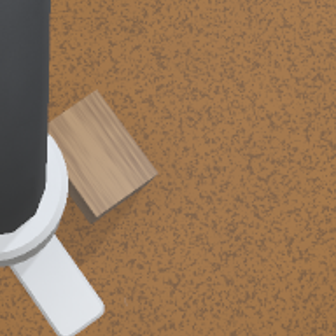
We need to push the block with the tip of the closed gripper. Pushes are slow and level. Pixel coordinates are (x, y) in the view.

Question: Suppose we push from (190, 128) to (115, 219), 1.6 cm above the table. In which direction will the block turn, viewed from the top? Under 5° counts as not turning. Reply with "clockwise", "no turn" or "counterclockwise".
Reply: clockwise
